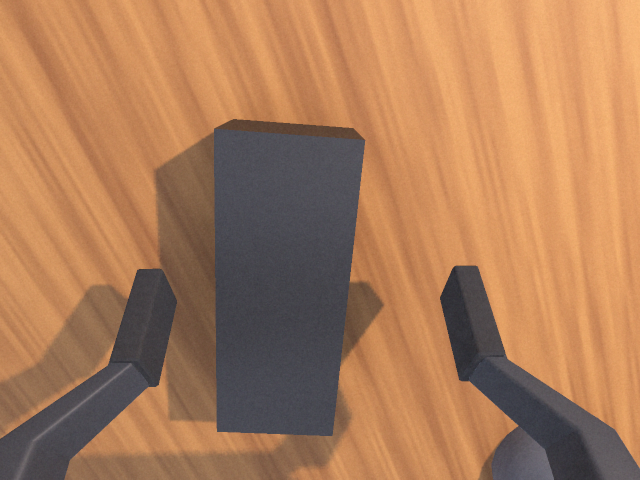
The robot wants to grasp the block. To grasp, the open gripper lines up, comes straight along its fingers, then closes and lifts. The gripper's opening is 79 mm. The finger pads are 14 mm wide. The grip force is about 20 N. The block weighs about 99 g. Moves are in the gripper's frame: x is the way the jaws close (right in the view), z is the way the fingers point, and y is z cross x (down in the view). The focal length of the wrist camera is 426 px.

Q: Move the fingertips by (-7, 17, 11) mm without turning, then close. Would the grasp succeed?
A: Yes

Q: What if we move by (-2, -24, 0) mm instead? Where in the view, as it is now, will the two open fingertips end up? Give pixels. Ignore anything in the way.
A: (139, 231) and (462, 228)
